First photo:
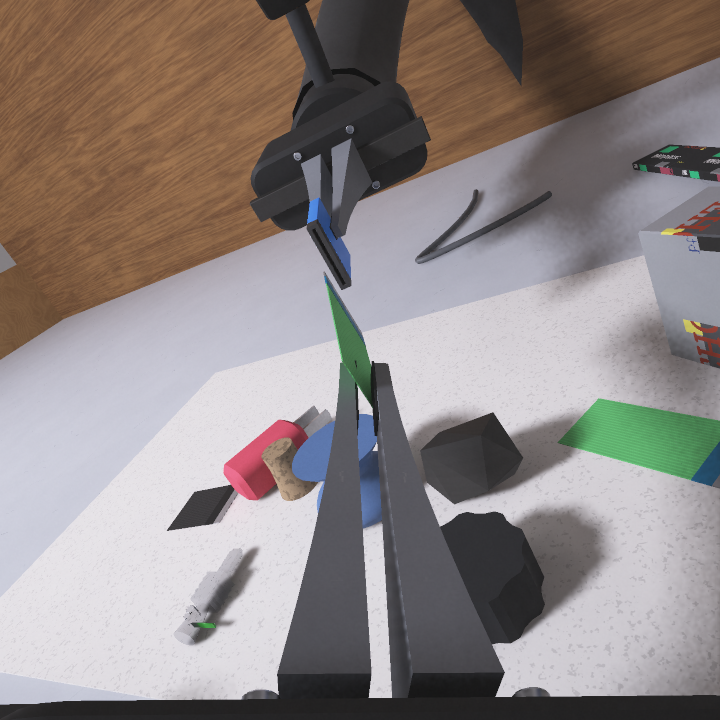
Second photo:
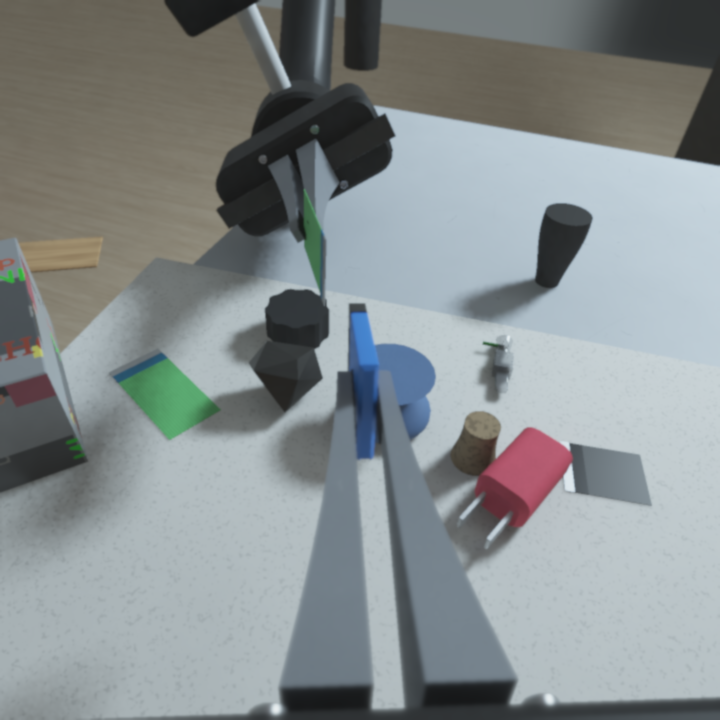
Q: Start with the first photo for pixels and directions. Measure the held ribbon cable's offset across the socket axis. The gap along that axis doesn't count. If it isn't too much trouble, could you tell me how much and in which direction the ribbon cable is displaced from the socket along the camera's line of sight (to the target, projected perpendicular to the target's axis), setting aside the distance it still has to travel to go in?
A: 5 mm toward the camera
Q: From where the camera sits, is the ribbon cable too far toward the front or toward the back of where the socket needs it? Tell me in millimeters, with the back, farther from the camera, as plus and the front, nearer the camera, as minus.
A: -5 mm
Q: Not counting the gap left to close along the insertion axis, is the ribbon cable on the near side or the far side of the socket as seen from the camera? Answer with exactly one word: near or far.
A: near
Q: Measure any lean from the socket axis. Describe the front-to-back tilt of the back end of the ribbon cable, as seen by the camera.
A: Leaning toward the camera
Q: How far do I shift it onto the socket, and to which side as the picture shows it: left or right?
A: 5 mm to the left
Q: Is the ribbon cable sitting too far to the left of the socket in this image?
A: No
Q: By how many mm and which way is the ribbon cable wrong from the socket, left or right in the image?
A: 5 mm right
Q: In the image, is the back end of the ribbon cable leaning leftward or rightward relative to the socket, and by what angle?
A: Rightward, 6°
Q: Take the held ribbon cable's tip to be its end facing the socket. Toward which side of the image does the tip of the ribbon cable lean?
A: Left
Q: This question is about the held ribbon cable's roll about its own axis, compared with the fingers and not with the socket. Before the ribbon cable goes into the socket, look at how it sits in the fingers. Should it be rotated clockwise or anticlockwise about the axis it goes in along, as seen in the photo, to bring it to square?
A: It should be rotated clockwise.
